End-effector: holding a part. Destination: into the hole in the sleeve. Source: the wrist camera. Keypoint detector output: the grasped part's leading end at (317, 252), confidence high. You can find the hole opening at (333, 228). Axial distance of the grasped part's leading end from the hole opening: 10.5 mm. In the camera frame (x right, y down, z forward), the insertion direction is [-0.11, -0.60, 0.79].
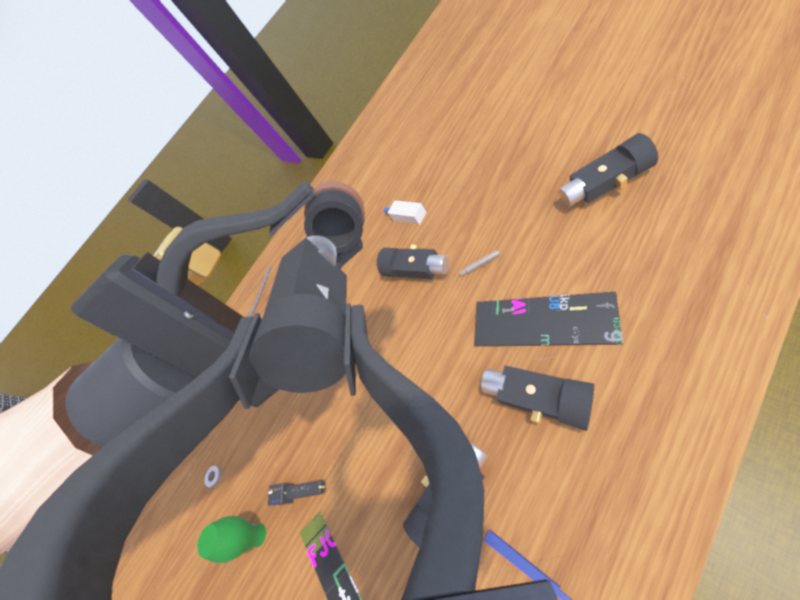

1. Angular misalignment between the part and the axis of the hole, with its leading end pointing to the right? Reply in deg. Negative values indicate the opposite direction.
0
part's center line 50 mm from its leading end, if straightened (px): (308, 313)

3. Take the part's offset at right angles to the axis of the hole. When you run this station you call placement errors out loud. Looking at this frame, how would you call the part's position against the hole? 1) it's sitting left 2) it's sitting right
1

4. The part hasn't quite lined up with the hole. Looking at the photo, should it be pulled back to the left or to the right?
It should be pulled back to the right.
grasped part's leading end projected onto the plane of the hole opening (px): (319, 242)
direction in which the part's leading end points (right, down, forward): [-0.11, -0.60, 0.79]
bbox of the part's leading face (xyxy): [298, 235, 335, 267]
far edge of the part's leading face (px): (315, 267)
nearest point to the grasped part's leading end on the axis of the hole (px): (333, 237)

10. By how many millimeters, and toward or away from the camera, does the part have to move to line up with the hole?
9.9 mm toward the camera.

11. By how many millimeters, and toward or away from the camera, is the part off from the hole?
9.9 mm away from the camera.
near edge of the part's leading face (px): (319, 236)
